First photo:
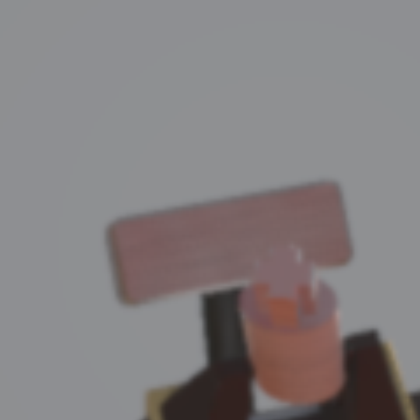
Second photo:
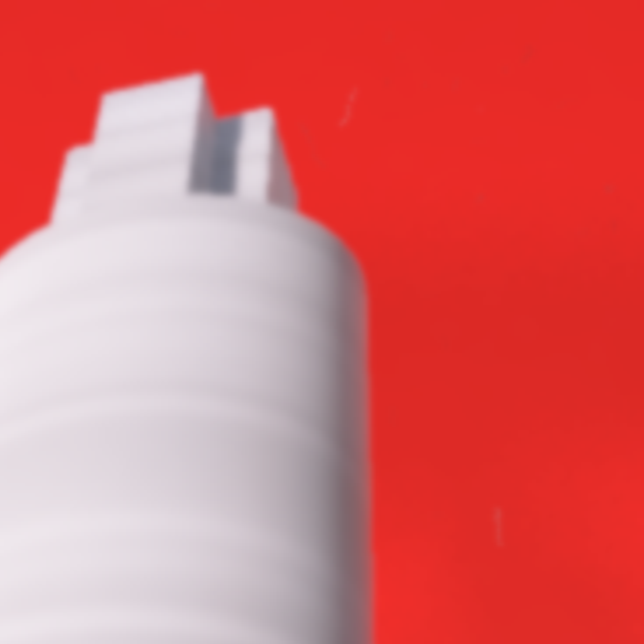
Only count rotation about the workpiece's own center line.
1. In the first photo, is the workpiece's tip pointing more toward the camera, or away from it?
Toward

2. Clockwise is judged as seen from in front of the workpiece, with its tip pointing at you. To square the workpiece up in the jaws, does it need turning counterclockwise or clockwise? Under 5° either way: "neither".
Counterclockwise
